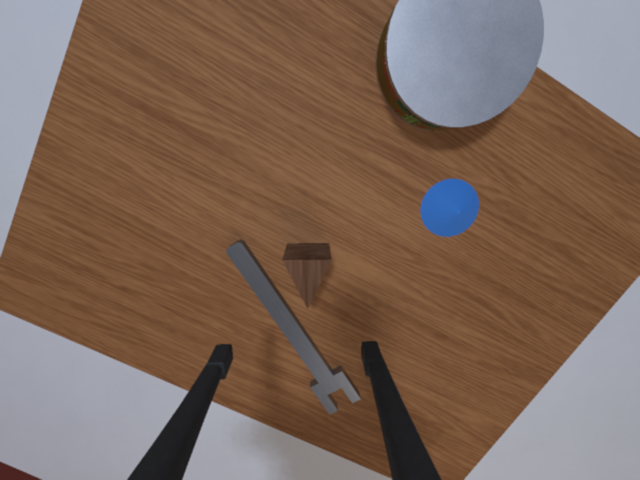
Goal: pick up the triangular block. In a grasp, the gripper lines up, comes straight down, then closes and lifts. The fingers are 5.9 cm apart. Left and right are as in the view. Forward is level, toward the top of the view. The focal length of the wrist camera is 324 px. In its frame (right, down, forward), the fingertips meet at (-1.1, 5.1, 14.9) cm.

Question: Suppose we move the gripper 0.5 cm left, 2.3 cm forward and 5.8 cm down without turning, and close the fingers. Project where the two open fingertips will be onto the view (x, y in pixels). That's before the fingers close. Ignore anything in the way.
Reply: (244, 263) and (340, 261)

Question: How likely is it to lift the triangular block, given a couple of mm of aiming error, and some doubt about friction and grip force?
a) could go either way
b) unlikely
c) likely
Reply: b

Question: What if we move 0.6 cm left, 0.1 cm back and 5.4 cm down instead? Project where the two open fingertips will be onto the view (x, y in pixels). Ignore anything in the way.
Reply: (245, 301) and (340, 299)

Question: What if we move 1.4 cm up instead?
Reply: (224, 372) and (365, 369)

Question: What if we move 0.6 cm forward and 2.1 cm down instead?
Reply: (242, 317) and (355, 315)

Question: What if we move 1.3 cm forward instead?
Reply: (230, 326) and (362, 323)
